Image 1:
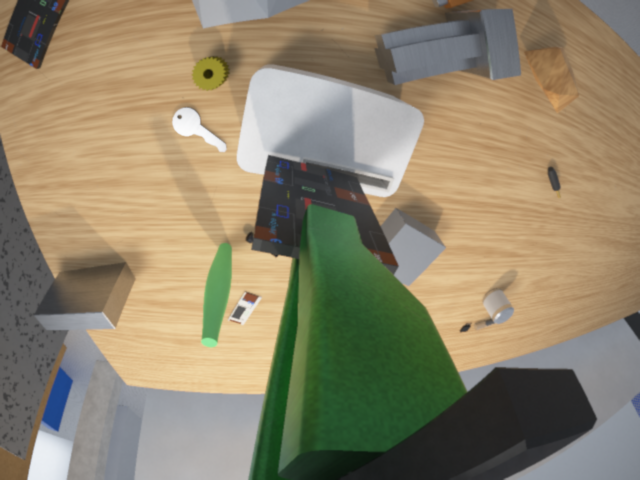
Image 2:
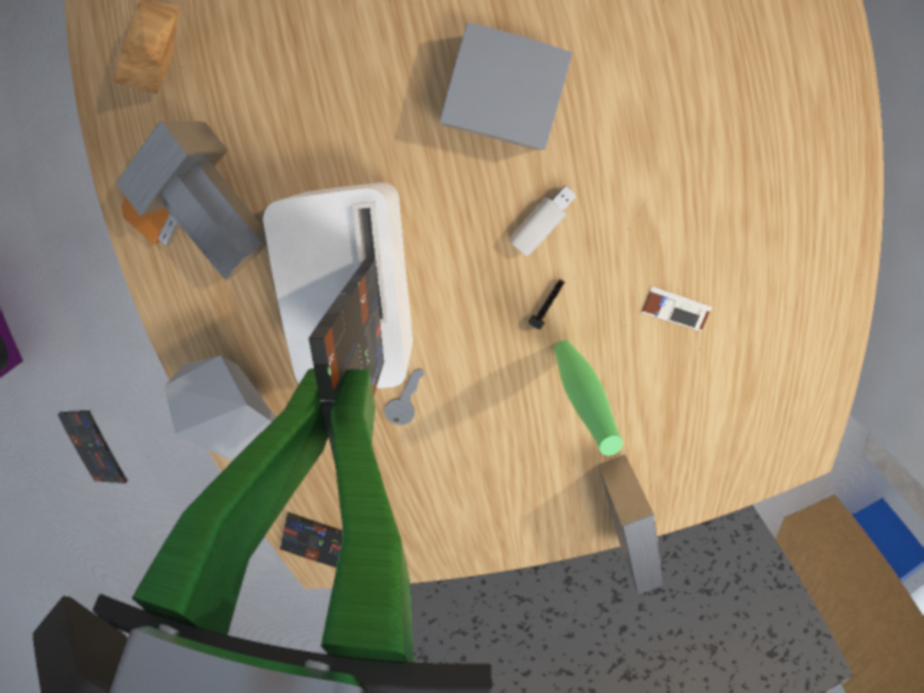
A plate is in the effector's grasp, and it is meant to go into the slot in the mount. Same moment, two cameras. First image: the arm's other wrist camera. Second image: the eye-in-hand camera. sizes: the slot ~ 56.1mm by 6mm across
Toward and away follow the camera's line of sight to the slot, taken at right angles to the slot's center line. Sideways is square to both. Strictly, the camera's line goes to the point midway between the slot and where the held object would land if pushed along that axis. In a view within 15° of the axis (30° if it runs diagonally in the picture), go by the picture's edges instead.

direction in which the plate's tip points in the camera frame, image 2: [-0.01, -0.47, 0.88]
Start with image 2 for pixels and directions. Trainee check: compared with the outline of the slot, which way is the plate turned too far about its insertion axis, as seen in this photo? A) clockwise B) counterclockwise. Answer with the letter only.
A
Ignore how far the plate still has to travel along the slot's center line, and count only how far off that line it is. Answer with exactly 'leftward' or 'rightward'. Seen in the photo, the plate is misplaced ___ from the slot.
rightward
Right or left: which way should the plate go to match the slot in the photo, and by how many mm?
Left, 13.6 mm
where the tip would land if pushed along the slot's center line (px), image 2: [375, 311]
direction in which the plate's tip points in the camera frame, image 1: [-0.10, -0.59, 0.80]
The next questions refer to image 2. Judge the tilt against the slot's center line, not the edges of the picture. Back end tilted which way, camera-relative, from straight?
Away from the camera.
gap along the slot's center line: 2.0 mm
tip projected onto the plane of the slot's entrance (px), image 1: [312, 168]
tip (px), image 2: [374, 313]
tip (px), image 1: [312, 169]
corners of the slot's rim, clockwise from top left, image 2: [357, 208], [369, 207], [382, 319], [371, 320]
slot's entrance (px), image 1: [348, 176]
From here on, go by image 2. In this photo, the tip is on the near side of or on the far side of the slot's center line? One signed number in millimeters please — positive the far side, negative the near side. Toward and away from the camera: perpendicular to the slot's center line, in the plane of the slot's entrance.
19.5
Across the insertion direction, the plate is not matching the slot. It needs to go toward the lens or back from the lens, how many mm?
Toward the lens, 19.5 mm.
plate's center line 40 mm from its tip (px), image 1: [318, 200]
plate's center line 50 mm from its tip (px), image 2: [352, 362]
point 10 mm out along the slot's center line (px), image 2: [366, 271]
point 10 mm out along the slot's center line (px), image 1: [352, 183]
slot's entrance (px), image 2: [370, 265]
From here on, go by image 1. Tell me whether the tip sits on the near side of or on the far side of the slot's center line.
near side
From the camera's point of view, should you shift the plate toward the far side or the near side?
The far side
